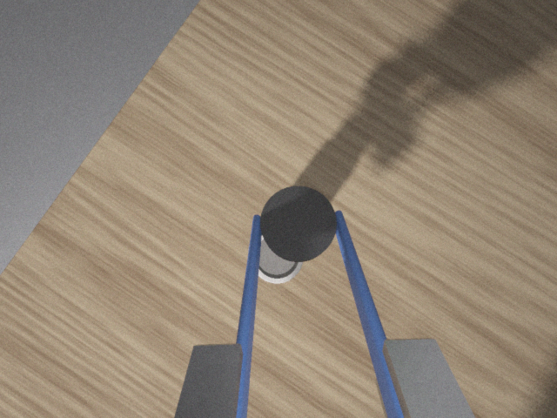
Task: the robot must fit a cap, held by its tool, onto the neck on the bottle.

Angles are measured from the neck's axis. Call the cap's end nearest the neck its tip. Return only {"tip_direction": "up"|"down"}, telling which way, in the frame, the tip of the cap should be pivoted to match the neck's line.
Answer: {"tip_direction": "up"}

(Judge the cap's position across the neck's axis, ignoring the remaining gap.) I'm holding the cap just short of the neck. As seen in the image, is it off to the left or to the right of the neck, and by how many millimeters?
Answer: To the right, 10 mm

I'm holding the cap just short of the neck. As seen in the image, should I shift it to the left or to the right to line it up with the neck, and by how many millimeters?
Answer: To the left, 10 mm

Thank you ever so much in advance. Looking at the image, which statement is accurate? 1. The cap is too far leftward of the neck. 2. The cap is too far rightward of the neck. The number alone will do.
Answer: 2

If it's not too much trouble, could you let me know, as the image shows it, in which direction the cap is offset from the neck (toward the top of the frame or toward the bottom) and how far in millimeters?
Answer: Toward the top of the frame, 19 mm

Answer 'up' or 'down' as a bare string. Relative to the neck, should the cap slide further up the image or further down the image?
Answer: down
